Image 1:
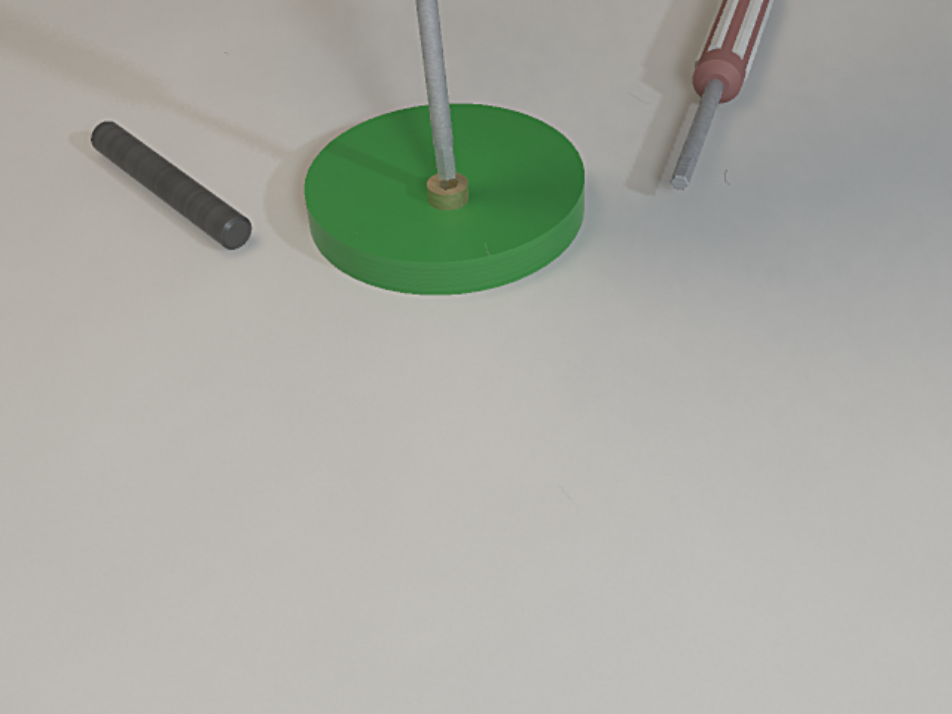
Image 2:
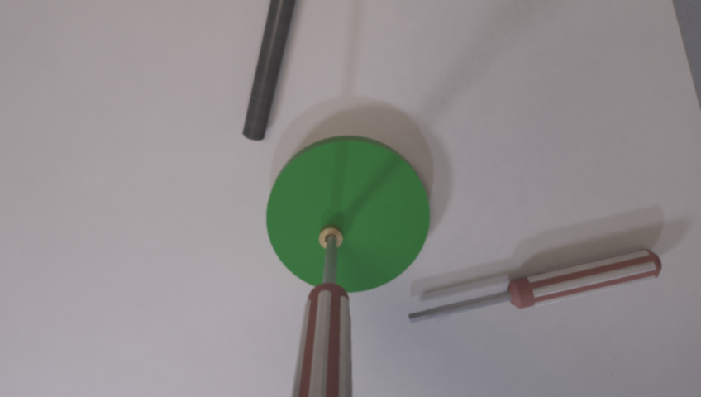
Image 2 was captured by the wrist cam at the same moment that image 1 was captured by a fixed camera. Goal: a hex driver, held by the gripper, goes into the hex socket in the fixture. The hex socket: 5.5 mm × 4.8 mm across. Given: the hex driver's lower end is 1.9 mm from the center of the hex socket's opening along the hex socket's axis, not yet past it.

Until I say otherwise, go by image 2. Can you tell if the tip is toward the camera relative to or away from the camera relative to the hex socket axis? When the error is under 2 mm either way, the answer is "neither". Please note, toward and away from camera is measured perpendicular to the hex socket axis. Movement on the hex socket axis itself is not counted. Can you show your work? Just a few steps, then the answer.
Image 2: tip at (332, 240), hex socket at (330, 239)
Image 1: tip at (447, 175), hex socket at (447, 183)
Let g be the gap along the axis, d the offset away from image 2's camera, and s the offset to the right in image 2
s ≈ 0.6 mm
In image 2 it looks 0.5 mm out along the axis: 0.42 g + 0.91 d = 0.5
In image 1 it looks 1.9 mm out along the axis: 0.83 g - 0.33 d + 0.45 s = 1.9
Solving: g = 1.8 mm, d = -0.3 mm
=> neither

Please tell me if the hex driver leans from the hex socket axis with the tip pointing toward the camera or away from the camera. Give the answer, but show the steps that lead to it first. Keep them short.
If it were straight, the hex driver would be seen about 25° from end-on
It's seen about 23° from end-on
Its tail end leans 25 - 23 = 2° toward the camera, so its tip points away from the camera
=> Away

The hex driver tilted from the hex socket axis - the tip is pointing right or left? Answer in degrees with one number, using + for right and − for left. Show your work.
Tip at (332, 240)
50 mm back along its center line: (328, 293)
If it were straight, that would be at (332, 297)
The difference has a component of 3.3 px left
At about 2.72 px/mm, that's 3.3 / 2.72 = 1.2 mm
Its tail end leans asin(1.2 / 50) = 1° that way, so its tip points right
=> 1

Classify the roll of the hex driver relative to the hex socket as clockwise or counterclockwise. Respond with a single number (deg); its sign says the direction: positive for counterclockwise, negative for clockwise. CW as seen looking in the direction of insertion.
6
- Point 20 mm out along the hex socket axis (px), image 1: (442, 117)
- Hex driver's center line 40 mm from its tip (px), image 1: (431, 39)
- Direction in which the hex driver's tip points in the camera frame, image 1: [0.08, 0.74, 0.67]
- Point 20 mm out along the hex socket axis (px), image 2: (330, 258)
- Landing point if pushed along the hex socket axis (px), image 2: (332, 238)
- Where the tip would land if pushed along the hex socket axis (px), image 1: (447, 181)
